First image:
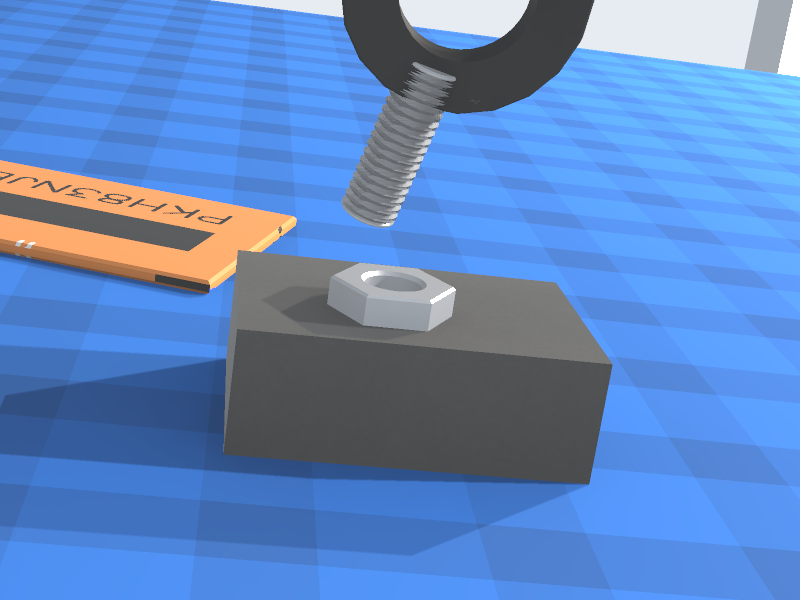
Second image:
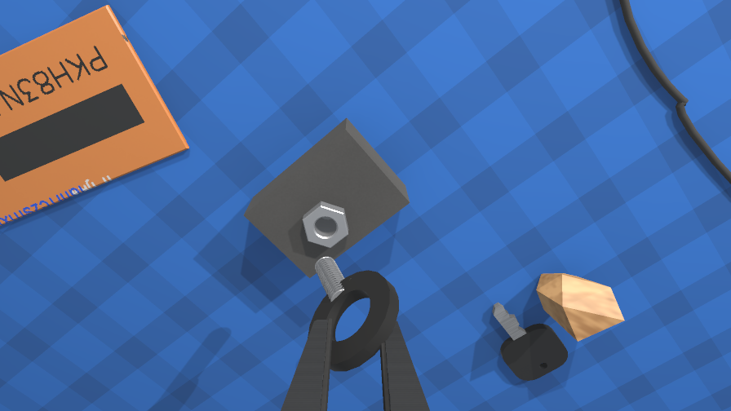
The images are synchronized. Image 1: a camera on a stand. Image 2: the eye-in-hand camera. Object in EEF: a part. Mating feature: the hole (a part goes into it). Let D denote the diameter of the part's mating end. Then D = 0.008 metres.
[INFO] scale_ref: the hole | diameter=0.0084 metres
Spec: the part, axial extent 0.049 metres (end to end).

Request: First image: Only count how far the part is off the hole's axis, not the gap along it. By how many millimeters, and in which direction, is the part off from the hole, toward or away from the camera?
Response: 8.3 mm toward the camera
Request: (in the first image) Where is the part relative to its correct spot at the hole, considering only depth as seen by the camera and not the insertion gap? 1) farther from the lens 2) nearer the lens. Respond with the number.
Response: 2
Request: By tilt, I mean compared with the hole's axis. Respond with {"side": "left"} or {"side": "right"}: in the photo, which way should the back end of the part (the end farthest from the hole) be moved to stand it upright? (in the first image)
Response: {"side": "left"}
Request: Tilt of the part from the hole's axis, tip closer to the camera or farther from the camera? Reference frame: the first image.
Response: Farther
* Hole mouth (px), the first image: [394, 280]
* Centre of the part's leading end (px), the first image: [367, 213]
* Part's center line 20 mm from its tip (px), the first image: [425, 82]
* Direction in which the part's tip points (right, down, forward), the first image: [-0.38, 0.82, 0.43]
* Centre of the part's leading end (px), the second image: [325, 265]
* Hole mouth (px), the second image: [325, 227]
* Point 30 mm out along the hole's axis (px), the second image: [319, 269]
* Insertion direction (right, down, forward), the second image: [-0.01, -0.41, 0.91]
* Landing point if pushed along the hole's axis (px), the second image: [326, 250]
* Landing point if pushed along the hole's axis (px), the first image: [356, 293]
